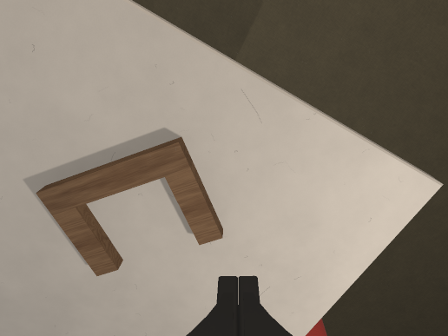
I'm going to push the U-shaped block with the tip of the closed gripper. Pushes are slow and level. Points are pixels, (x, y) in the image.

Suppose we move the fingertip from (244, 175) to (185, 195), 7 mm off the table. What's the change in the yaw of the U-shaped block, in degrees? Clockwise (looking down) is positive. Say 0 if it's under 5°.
0
